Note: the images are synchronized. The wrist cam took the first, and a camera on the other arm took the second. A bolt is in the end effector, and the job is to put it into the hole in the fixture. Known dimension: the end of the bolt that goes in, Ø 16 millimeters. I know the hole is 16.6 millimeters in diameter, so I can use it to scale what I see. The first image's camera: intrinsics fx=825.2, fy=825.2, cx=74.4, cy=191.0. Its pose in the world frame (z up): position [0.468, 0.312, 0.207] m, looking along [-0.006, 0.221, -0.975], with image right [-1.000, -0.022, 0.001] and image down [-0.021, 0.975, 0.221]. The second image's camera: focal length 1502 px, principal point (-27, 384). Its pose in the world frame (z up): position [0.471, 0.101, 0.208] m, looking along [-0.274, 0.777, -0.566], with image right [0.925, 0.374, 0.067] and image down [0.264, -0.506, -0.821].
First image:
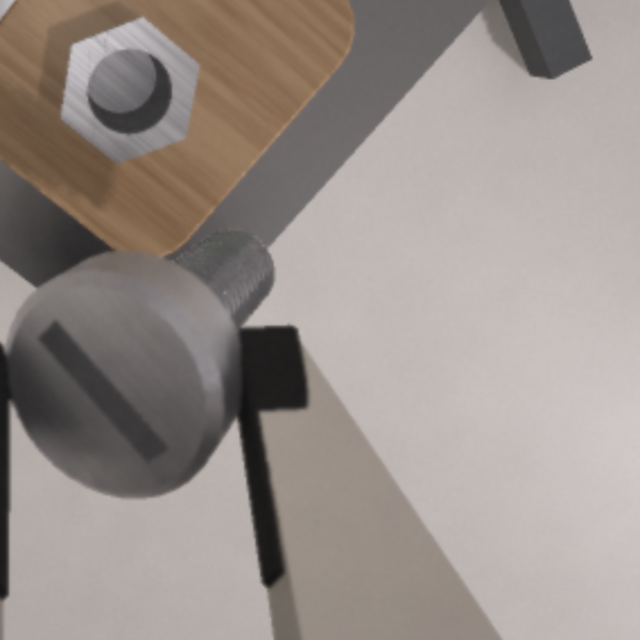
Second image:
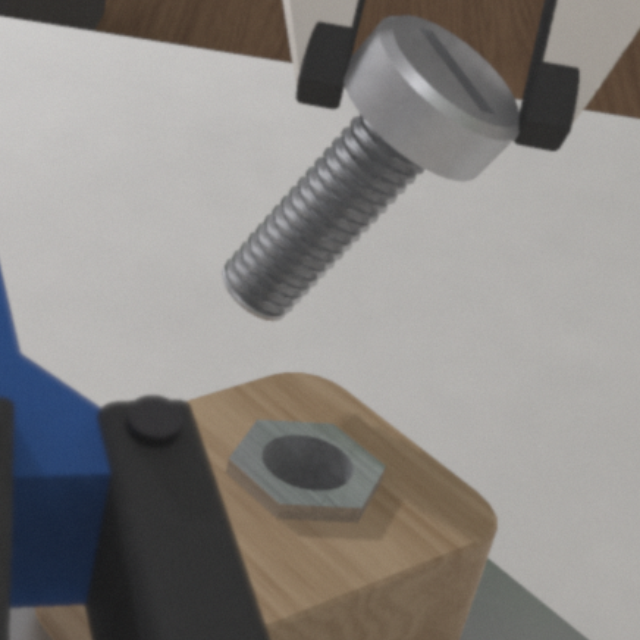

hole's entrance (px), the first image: (129, 92)
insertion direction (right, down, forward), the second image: [-0.07, 0.82, 0.57]
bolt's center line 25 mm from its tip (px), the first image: (190, 309)
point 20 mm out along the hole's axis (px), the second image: (329, 370)

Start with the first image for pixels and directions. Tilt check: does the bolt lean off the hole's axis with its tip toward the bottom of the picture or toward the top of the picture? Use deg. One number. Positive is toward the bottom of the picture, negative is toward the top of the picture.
1

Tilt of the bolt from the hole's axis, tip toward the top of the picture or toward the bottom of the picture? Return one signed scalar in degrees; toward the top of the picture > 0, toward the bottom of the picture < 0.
-1

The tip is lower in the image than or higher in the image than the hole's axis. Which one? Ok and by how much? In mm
31 mm lower

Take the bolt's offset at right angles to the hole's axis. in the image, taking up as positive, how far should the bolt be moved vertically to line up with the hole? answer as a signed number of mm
+31 mm
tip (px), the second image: (253, 292)
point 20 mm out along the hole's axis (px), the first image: (137, 104)
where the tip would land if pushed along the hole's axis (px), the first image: (221, 247)

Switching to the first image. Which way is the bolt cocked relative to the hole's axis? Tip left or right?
right
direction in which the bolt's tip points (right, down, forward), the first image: [0.45, -0.18, 0.87]
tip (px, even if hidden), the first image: (234, 268)
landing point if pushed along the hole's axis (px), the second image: (241, 350)
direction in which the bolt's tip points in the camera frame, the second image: [-0.48, 0.61, 0.63]
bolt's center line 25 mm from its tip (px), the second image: (333, 204)

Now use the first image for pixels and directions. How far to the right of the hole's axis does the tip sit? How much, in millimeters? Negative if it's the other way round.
19

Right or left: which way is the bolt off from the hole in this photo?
It's off to the right.

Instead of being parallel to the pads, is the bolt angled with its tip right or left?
right
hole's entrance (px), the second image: (307, 462)

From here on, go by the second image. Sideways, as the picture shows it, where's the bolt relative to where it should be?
Too far left

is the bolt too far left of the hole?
yes

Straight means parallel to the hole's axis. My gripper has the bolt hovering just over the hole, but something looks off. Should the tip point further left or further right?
Further right.

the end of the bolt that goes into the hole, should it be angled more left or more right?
right

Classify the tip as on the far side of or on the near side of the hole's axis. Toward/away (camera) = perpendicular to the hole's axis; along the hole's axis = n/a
far side

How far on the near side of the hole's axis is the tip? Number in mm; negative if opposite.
-33
